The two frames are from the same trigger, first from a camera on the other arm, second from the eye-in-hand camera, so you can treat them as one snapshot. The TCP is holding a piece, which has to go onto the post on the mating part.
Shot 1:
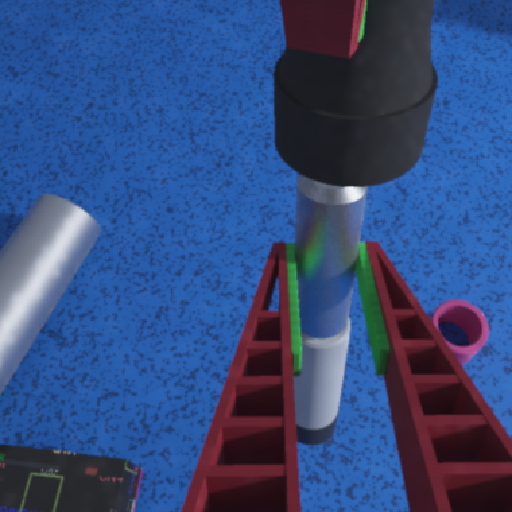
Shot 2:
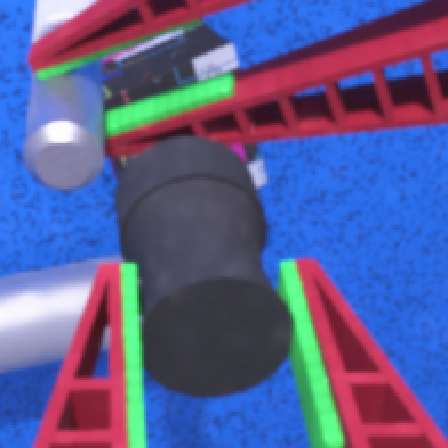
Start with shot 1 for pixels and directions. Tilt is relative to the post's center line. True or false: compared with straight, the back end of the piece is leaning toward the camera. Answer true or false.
true

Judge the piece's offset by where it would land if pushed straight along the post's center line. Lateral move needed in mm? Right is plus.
-2 mm

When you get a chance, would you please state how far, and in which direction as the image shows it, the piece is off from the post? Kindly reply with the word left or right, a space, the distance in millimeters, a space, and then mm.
right 2 mm

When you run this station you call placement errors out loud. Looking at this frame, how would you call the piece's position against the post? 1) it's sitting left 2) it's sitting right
2

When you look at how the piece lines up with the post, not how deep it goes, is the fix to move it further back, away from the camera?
Yes
